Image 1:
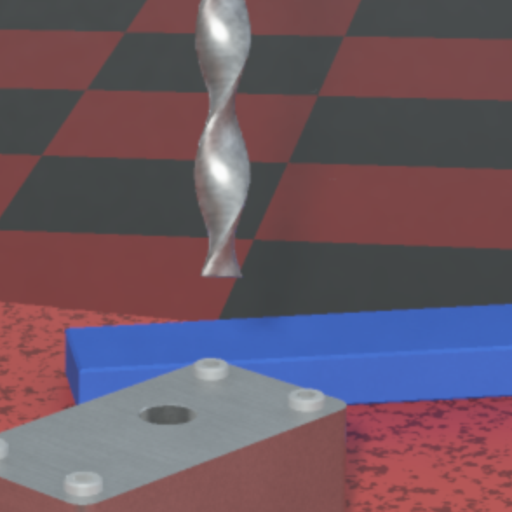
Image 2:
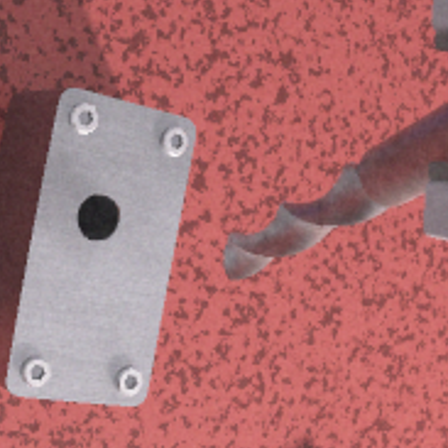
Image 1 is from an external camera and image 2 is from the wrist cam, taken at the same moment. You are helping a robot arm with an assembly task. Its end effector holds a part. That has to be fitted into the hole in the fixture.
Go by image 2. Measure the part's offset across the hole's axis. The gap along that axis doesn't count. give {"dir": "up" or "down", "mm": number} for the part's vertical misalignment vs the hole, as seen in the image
{"dir": "down", "mm": 2.6}

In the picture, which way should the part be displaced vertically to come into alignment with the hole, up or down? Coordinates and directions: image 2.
Up

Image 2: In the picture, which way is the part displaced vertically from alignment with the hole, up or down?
Down

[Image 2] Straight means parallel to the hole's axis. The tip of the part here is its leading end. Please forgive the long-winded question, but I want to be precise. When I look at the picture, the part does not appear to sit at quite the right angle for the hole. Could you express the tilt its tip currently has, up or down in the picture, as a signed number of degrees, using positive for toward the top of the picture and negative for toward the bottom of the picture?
-16°

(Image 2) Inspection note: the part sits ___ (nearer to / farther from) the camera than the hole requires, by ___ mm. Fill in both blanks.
Farther from, 14.5 mm

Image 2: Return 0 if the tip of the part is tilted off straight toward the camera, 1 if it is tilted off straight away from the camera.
1

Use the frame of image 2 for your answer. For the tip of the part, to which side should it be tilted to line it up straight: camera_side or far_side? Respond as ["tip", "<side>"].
["tip", "camera_side"]

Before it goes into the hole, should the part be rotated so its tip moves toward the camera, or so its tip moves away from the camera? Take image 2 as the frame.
It should be rotated so its tip moves toward the camera.
